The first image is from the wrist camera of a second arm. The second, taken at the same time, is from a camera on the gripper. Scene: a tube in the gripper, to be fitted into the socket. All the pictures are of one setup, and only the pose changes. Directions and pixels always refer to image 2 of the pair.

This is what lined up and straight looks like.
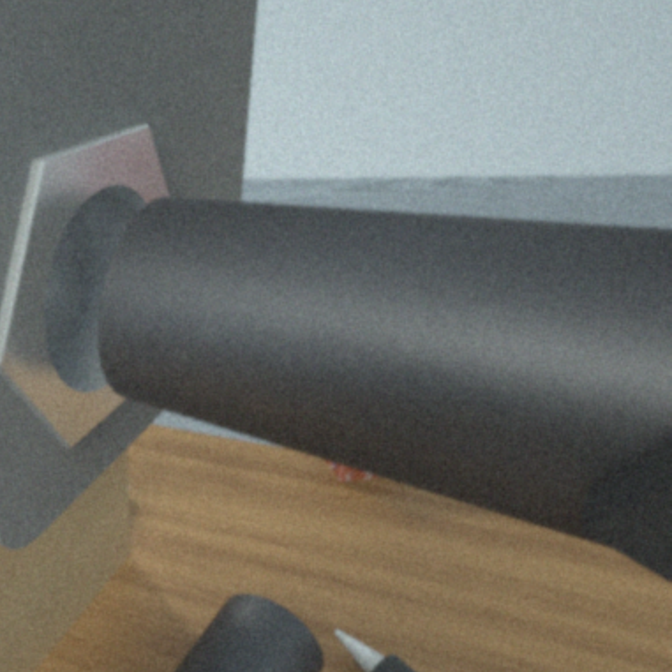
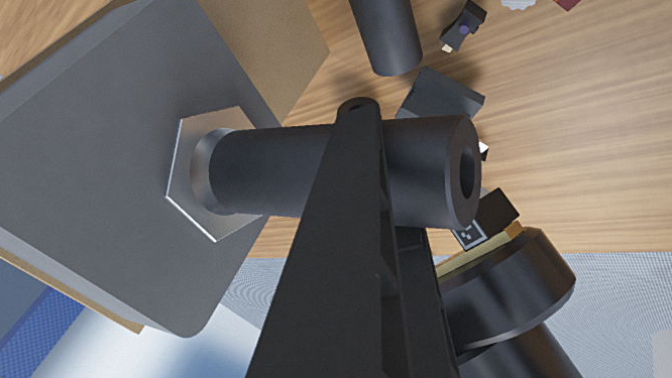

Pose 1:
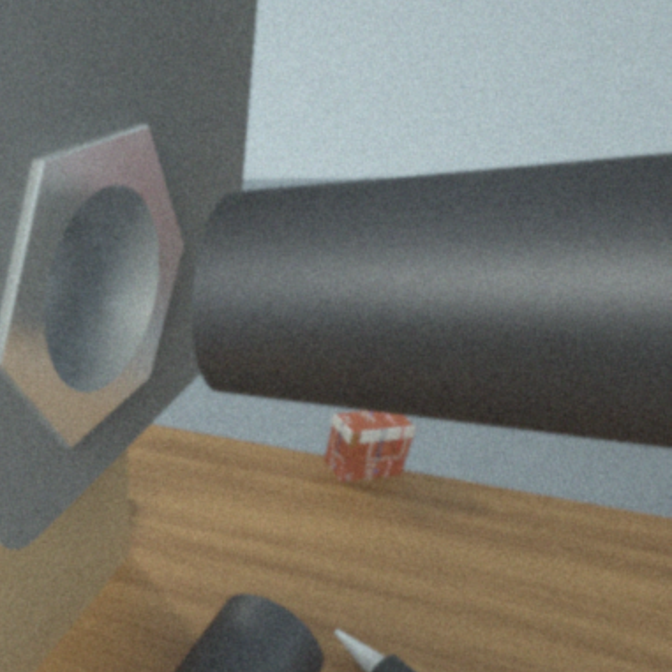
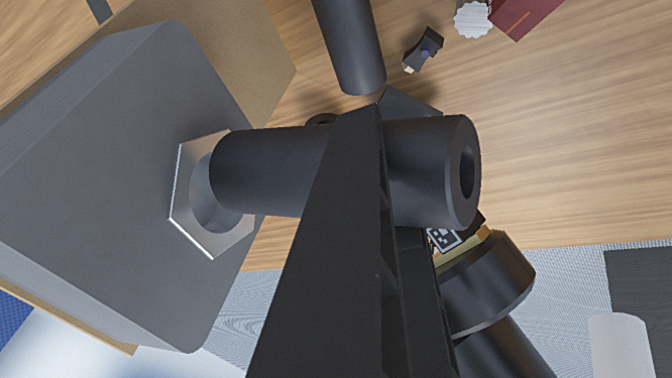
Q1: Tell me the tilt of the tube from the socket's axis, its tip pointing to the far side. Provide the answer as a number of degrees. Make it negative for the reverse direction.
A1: 8
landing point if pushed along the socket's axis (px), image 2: (209, 173)
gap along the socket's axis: 20.5 mm

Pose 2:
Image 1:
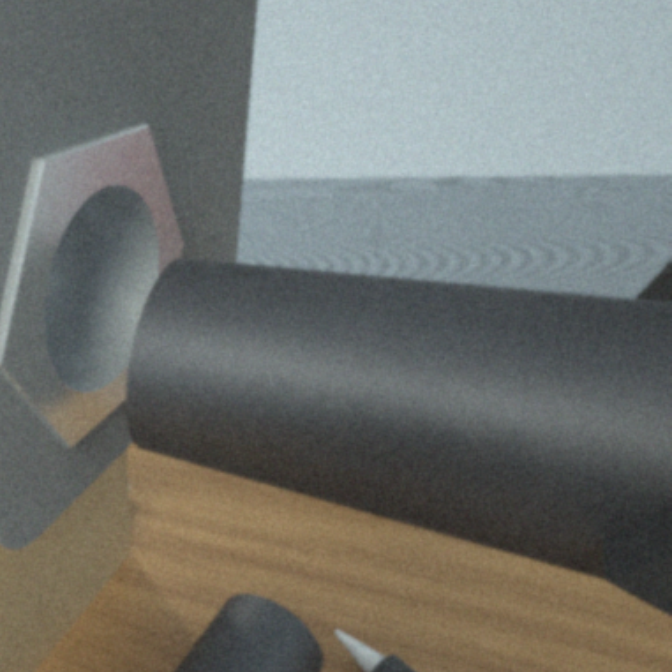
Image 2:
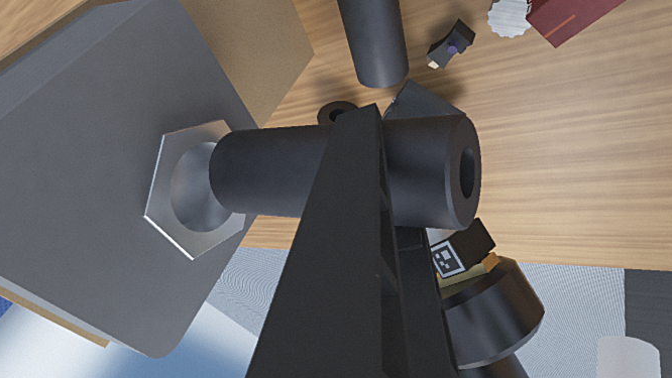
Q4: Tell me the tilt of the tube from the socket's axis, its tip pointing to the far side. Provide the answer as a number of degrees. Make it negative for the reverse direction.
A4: 5
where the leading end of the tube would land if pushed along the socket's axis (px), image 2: (221, 169)
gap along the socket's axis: 13.4 mm
